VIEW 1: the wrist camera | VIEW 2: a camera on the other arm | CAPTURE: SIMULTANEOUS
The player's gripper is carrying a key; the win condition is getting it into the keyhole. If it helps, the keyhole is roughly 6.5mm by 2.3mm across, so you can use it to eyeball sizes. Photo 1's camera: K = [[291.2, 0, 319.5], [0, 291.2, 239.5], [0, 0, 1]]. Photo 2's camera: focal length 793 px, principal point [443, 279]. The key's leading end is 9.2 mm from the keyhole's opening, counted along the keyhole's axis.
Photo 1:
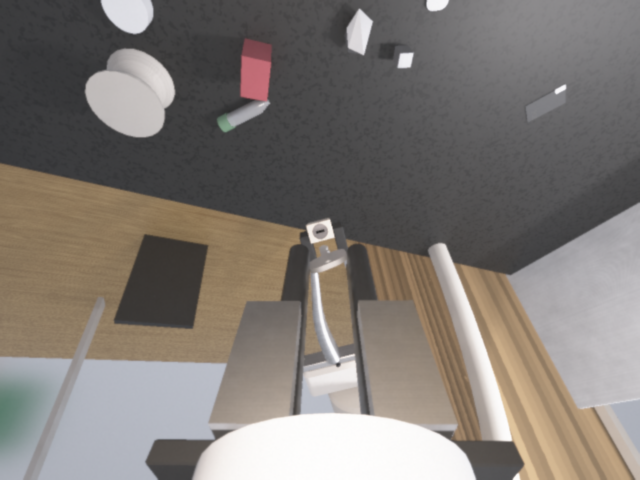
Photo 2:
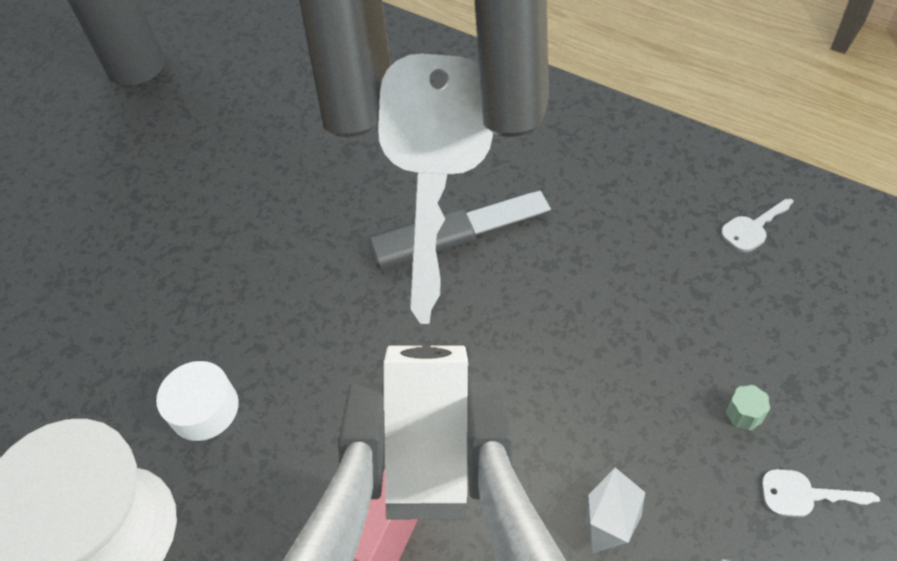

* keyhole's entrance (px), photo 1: [320, 231]
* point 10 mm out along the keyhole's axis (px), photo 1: [319, 232]
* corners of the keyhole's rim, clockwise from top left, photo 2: [411, 351], [440, 351], [440, 354], [411, 354]
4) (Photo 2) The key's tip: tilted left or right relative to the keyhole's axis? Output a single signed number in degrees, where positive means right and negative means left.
-3
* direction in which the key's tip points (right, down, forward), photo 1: [-0.05, -0.17, 0.98]
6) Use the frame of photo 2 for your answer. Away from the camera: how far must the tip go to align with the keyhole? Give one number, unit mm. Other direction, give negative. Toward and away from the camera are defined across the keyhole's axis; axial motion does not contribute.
10
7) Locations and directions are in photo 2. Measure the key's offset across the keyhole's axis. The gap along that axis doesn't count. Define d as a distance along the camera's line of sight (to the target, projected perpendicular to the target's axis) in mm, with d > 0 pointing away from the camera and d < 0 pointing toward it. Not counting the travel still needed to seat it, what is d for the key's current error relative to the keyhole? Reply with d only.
-10
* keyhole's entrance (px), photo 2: [426, 352]
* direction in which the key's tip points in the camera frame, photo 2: [-0.06, 0.97, 0.21]
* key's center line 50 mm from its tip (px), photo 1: [328, 263]
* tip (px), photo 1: [323, 246]
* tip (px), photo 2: [424, 322]
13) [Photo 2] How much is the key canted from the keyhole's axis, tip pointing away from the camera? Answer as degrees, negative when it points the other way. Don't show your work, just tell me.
4
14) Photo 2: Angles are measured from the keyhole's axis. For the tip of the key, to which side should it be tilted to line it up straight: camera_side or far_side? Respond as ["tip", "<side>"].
["tip", "camera_side"]
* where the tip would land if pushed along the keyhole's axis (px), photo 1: [323, 244]
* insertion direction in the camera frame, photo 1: [0.02, -0.12, 0.99]
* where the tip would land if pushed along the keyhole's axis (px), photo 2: [424, 364]
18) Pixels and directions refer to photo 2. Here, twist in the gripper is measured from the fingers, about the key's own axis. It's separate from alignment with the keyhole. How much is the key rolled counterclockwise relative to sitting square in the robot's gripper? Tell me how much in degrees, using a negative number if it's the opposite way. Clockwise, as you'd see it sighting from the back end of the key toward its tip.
21
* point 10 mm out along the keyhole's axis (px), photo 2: [426, 309]
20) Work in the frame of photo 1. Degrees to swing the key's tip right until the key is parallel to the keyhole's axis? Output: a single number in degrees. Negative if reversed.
4
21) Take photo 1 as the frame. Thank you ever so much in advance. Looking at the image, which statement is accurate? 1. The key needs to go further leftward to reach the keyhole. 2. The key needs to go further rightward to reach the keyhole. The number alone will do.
1
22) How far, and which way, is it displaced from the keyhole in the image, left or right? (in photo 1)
2 mm right
